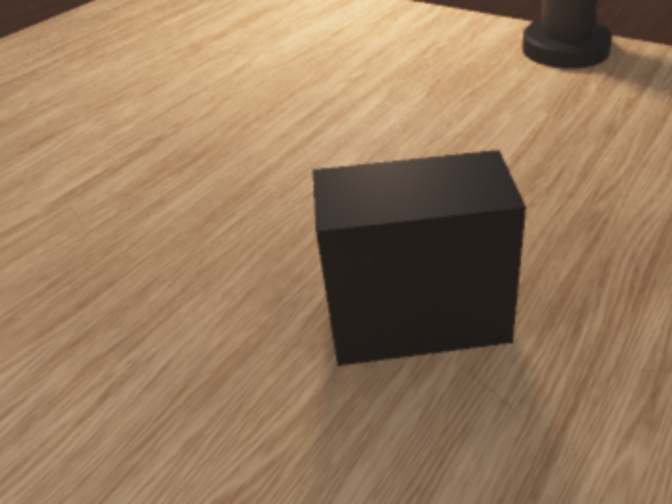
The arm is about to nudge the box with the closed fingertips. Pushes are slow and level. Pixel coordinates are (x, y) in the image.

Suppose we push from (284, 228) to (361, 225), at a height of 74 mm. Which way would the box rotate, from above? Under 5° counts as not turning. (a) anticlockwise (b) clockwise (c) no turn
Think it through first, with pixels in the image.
In the image, it goes mostly right.
The center of mass is at (416, 259). Projected to the push's height, it's at (415, 224).
The push's line passes through the center of mass.
Pushing right, through the center of mass, slides it with almost no turn.
Answer: c
